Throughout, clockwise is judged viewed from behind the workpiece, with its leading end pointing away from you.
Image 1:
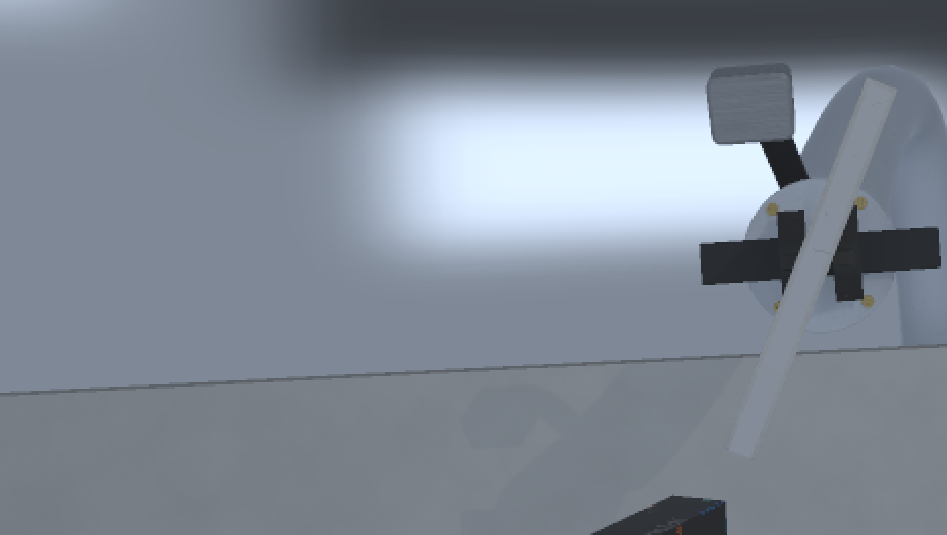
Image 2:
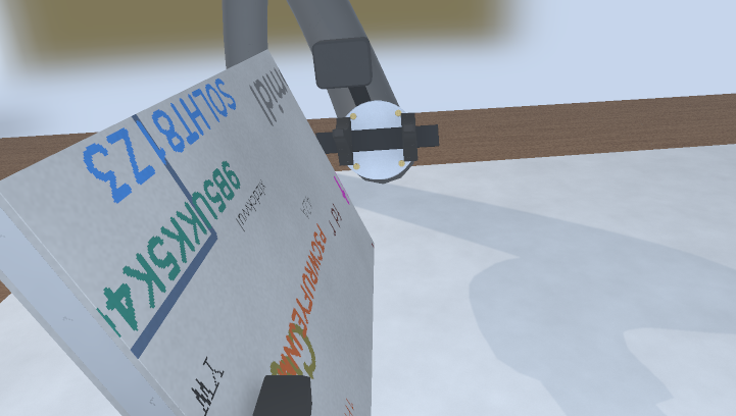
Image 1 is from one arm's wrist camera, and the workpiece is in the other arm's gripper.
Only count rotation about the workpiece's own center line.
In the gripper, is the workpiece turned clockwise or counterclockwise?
counterclockwise
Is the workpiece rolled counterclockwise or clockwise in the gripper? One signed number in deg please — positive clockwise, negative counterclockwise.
-25
